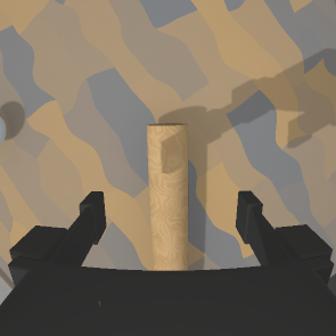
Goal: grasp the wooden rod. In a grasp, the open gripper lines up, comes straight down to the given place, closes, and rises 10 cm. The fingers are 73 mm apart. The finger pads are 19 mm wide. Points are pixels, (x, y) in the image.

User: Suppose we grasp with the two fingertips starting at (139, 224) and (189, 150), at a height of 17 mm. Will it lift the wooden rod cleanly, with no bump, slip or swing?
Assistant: No
